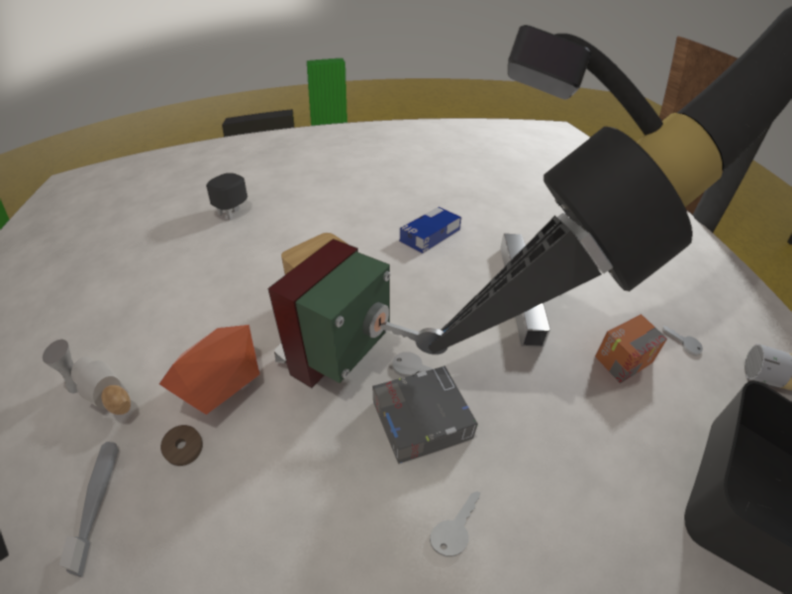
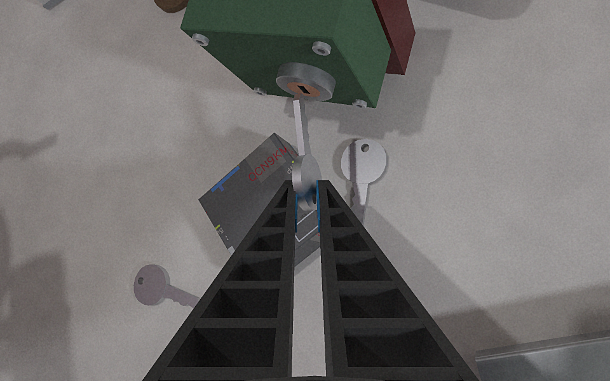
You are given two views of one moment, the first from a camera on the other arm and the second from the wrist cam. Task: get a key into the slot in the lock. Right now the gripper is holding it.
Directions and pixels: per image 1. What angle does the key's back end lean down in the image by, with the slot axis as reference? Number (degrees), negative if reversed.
-7
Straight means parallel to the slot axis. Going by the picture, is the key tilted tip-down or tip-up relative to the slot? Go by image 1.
tip-down
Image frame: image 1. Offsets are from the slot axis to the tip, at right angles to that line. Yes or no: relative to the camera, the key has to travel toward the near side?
No
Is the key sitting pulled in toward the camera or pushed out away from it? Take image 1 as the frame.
Pulled in toward the camera, 0.7 mm.
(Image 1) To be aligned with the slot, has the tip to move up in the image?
yes
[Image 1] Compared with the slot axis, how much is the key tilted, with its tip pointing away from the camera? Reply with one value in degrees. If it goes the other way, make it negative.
-20
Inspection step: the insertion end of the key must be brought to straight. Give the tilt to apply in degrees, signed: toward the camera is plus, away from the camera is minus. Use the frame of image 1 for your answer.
-20°
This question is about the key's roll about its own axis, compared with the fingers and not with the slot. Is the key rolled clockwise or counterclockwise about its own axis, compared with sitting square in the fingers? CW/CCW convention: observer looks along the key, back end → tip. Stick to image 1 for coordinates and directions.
counterclockwise
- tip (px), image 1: x=381, y=325
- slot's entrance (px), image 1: x=379, y=321
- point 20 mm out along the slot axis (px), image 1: x=406, y=334
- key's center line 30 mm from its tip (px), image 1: x=426, y=339
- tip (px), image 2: x=299, y=94
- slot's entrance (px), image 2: x=303, y=89
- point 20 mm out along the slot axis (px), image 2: x=289, y=139
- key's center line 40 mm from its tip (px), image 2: x=309, y=198
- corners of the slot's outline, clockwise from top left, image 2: x=296, y=85, x=303, y=85, x=310, y=93, x=304, y=93
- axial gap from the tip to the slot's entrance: 1.9 mm
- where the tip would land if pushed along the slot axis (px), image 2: x=300, y=89
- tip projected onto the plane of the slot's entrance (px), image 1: x=378, y=324
